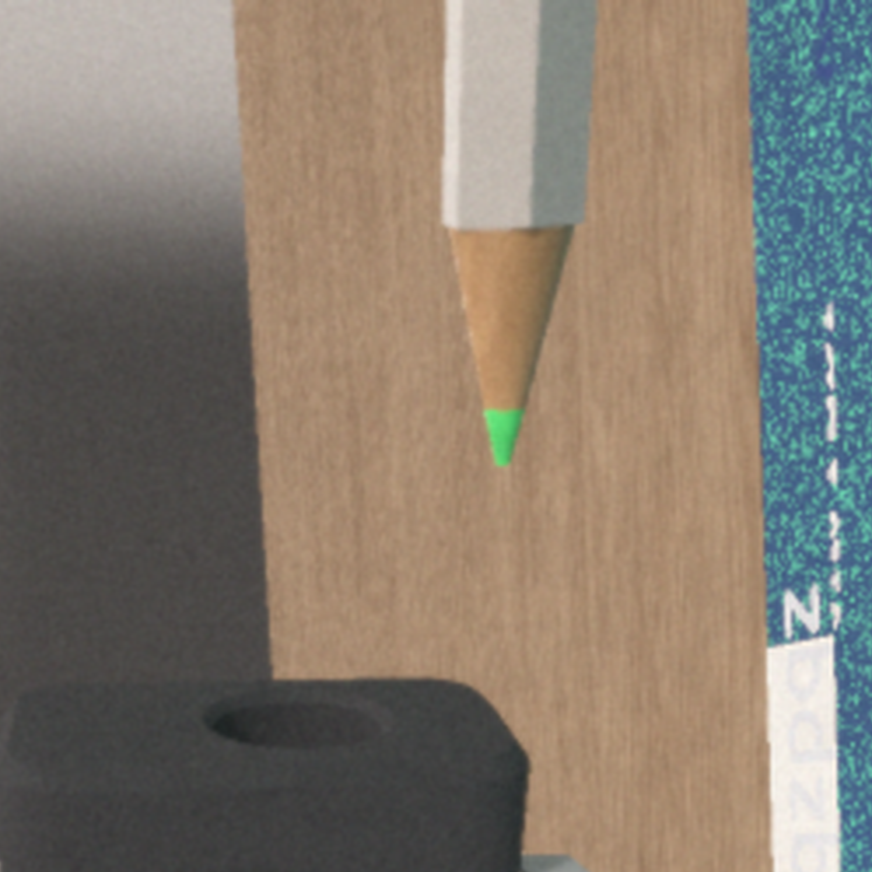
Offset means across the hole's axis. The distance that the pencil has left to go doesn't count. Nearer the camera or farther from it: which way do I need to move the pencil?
Farther from it.
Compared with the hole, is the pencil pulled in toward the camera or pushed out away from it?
Pulled in
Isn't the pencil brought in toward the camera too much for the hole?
Yes
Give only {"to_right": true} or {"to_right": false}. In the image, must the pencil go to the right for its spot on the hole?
{"to_right": false}
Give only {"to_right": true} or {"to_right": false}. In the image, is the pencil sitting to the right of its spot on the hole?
{"to_right": true}
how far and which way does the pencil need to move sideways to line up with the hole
14.1 mm left
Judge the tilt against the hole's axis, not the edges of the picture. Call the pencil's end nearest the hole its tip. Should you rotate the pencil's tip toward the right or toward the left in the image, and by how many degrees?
Toward the left, 2°
